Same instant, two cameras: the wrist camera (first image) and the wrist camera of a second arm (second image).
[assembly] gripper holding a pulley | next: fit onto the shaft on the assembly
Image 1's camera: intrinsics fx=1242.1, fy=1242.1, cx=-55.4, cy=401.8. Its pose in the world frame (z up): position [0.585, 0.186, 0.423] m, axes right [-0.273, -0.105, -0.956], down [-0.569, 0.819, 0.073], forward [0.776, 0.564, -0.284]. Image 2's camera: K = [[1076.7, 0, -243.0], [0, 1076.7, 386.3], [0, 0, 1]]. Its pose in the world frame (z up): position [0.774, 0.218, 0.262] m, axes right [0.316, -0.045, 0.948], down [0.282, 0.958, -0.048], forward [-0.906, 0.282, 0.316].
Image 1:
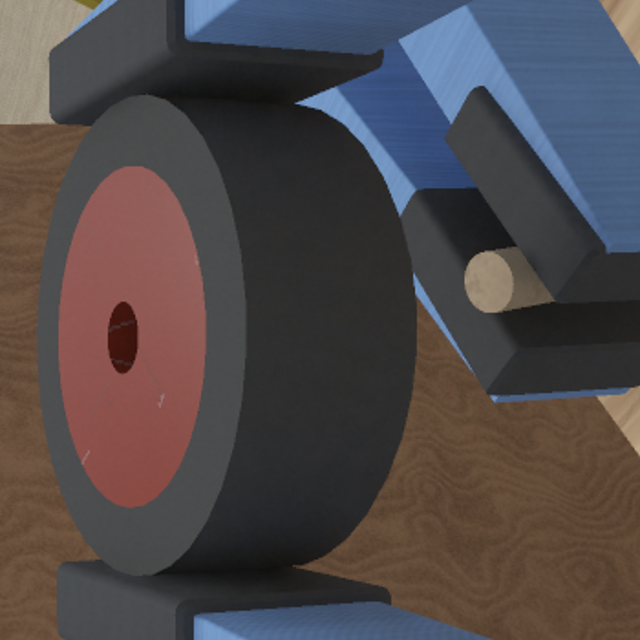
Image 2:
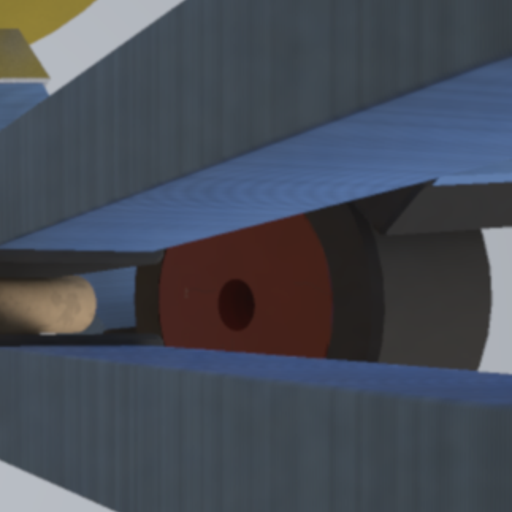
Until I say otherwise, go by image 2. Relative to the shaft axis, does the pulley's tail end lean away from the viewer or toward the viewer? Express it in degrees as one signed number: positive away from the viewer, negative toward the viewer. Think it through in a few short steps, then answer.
Leading end at (235, 305)
10 mm back along its center line: (302, 299)
If it were straight, that would be at (290, 303)
The difference has a component of 12.3 px toward the viewer
At about 7.04 px/mm, that's 12.3 / 7.04 = 1.7 mm
Its tail end leans asin(1.7 / 10) = 10° that way, so its leading end points away from the viewer
Final answer: -10

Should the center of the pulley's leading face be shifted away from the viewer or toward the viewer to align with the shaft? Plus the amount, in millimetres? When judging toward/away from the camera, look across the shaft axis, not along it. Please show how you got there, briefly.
Image 2: leading end at (235, 305), shaft at (75, 304)
Image 1: leading end at (274, 337), shaft at (488, 282)
Let g be the gap along the axis, d the offset away from image 2's camera, and s the offset downward in image 2
s ≈ 0.7 mm
In image 2 it looks 19.0 mm out along the axis: 0.73 g - 0.68 d = 19.0
In image 1 it looks 1.5 mm across the axis (down is positive): 0.77 d + 0.64 s = 1.5
Solving: g = 27.3 mm, d = 1.4 mm
Final answer: toward, 1.4 mm

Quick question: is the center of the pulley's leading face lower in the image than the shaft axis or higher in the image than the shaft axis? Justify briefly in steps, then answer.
Leading end at (235, 305), shaft at (75, 304)
Gap along the axis ≈ 27.1 mm
Pushed straight on, it lands at (66, 311)
Its miss has a component of 6.7 px toward the bottom of the picture
Scale that way ≈ 8.98 px/mm
Offset = 6.7 / 8.98 = 0.7 mm
Final answer: lower

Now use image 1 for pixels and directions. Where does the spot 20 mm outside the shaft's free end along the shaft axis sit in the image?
(330, 310)

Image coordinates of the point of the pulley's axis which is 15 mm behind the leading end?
(126, 337)

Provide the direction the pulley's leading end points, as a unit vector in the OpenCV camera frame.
[0.96, -0.01, 0.29]

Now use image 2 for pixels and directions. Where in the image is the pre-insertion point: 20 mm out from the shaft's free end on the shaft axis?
(203, 299)

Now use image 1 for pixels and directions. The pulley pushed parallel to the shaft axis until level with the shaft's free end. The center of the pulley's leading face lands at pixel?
(493, 297)
